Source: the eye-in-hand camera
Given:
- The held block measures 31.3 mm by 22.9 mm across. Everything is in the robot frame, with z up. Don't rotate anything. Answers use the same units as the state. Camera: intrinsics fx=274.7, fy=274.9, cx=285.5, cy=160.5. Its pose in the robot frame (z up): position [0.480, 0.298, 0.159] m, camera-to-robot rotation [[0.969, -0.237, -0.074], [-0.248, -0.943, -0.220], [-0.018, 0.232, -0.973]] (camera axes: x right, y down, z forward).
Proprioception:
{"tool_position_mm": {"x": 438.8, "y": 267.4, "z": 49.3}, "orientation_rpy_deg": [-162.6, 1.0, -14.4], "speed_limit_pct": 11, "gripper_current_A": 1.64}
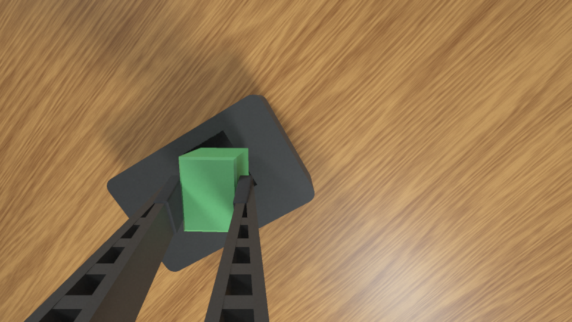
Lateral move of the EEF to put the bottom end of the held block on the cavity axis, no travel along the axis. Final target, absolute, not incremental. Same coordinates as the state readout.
{"x": 436.7, "y": 272.2, "z": 49.3}
